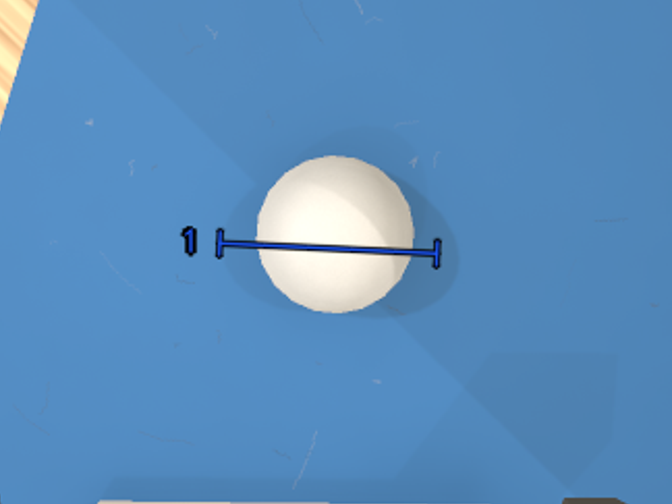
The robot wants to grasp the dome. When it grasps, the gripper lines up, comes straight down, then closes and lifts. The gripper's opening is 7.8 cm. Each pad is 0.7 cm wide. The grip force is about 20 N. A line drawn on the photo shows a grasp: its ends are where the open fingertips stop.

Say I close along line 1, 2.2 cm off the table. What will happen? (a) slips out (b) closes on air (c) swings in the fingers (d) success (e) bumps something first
a
